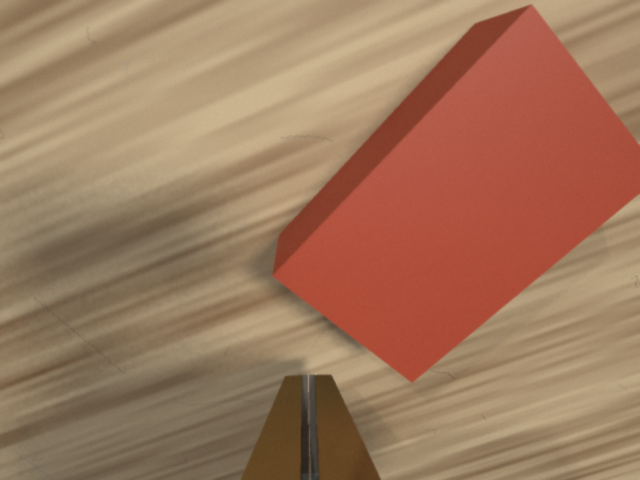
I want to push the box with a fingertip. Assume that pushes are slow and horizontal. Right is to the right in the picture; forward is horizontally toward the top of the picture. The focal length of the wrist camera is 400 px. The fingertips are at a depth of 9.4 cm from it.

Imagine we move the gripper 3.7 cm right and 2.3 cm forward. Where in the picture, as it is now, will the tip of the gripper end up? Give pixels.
(477, 291)

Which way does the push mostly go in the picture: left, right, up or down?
right

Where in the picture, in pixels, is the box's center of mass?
(442, 209)

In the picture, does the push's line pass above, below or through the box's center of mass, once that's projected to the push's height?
Below it

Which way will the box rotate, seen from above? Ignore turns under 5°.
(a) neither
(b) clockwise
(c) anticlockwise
c
